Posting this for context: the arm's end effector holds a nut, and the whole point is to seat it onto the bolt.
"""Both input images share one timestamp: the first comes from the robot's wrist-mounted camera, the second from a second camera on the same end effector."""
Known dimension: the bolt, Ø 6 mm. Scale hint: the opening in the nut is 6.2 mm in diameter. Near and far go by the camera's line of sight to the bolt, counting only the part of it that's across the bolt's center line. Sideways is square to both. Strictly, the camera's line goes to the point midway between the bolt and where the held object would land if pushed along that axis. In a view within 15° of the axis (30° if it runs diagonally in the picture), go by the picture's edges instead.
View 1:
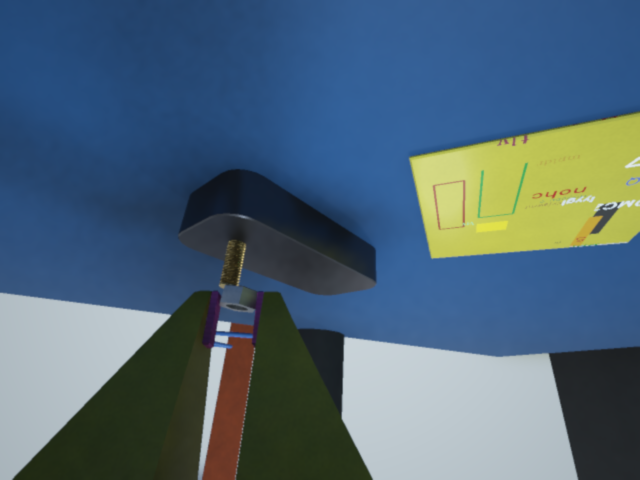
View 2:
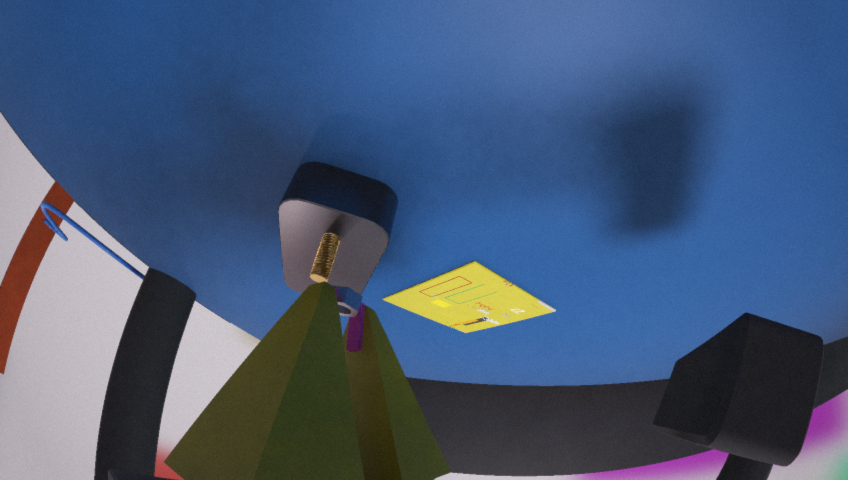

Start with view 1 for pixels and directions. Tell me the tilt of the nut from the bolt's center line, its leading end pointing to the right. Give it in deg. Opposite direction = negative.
4
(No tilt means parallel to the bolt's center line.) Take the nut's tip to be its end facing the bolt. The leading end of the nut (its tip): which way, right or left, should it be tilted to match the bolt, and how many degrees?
Left, 4°
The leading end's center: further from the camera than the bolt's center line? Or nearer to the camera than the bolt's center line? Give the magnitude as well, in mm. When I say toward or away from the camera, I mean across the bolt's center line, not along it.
nearer, 8.4 mm
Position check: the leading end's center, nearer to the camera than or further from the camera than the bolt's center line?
nearer
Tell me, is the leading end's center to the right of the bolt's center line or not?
yes
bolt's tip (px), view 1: (228, 287)
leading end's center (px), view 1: (241, 290)
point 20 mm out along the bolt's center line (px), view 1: (215, 355)
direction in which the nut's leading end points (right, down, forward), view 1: [0.14, -0.89, 0.43]
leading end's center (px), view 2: (345, 293)
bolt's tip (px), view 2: (318, 278)
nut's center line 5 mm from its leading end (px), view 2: (341, 308)
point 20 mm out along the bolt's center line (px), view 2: (300, 342)
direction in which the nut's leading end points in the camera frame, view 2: [0.17, -0.79, 0.58]
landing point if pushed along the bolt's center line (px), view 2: (348, 286)
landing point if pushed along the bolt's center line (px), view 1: (242, 281)
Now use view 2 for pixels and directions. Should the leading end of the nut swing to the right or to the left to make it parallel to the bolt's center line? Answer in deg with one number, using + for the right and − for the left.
-3
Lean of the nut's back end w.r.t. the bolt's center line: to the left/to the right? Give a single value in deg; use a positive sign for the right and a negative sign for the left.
-3
